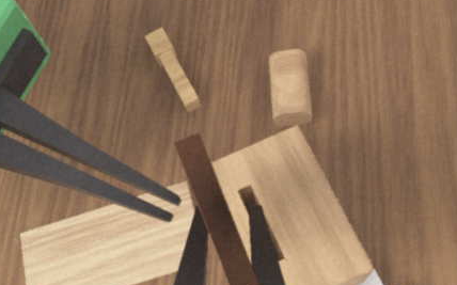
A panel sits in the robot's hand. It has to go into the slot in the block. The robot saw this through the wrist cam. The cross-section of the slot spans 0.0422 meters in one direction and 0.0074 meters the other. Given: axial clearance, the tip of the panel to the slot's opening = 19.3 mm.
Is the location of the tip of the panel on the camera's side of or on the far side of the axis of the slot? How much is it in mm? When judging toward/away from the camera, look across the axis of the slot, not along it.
7 mm to the far side
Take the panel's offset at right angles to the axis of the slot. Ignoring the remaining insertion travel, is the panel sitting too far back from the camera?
Yes.
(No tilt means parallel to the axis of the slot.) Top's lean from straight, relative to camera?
20.7° toward the camera.
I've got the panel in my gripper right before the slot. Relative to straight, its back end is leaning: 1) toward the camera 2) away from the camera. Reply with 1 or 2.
1
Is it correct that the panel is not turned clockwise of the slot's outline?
No
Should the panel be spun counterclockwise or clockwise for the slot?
Counterclockwise
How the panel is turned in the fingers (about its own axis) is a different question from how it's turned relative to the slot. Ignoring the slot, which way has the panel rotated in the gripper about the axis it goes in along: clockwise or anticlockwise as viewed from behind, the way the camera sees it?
anticlockwise
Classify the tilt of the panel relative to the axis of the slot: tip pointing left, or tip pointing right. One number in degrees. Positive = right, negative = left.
-0.9
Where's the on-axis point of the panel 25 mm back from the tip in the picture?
(221, 210)
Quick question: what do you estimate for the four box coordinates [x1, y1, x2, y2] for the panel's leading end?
[199, 165, 245, 254]
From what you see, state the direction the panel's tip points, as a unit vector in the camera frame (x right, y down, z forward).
[0.00, -0.01, 1.00]
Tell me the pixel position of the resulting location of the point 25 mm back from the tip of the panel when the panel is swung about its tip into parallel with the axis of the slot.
(212, 191)
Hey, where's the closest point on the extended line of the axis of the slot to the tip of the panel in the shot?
(257, 211)
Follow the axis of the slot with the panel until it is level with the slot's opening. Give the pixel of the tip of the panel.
(228, 221)
